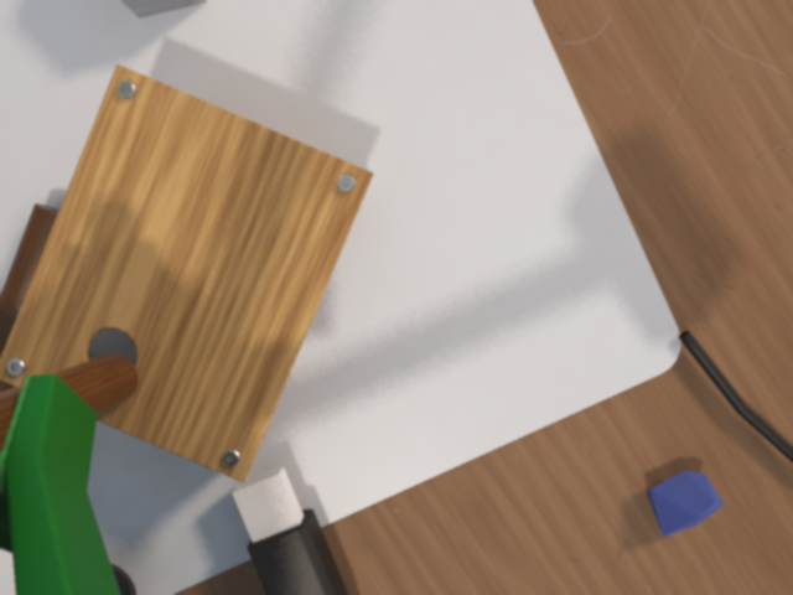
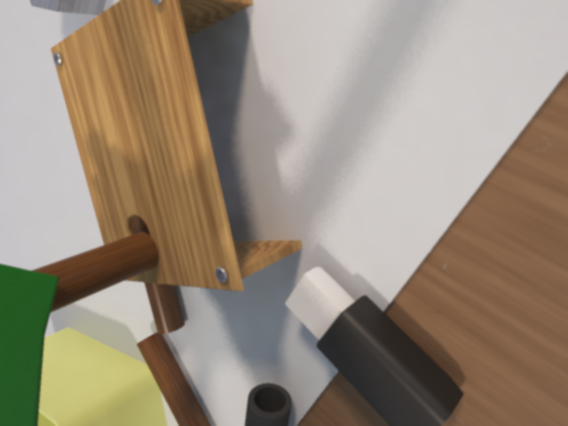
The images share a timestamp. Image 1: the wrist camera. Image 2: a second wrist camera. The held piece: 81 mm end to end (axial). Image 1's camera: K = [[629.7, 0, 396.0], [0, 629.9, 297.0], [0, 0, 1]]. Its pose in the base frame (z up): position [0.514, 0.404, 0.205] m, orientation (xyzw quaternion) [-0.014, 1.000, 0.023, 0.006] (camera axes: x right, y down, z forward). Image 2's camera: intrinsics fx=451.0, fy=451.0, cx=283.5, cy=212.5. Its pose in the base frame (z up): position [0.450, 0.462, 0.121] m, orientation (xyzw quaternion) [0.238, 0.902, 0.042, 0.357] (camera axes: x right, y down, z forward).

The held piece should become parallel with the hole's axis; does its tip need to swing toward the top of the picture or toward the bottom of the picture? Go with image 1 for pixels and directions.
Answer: Down

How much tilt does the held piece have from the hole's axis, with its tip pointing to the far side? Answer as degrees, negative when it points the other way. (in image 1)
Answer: 1

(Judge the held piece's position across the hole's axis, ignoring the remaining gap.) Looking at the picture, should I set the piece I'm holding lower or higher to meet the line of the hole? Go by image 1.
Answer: higher
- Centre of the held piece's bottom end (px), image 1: [113, 378]
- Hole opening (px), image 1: [110, 354]
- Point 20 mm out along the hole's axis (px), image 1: [71, 365]
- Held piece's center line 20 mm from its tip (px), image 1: [76, 395]
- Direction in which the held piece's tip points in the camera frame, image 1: [-0.01, -0.07, 1.00]
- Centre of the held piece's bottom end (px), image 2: [146, 250]
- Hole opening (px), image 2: [138, 234]
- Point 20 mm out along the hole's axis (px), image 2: [85, 252]
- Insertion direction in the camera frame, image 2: [0.62, -0.25, 0.74]
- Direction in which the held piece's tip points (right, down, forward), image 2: [0.60, -0.26, 0.76]
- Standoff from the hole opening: 0 mm
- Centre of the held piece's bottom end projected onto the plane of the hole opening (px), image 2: [147, 249]
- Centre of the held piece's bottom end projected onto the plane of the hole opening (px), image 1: [113, 378]

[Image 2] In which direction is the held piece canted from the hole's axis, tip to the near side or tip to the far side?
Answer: Far side

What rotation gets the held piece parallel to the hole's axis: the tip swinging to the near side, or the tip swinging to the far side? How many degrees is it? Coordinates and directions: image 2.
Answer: 2° to the near side
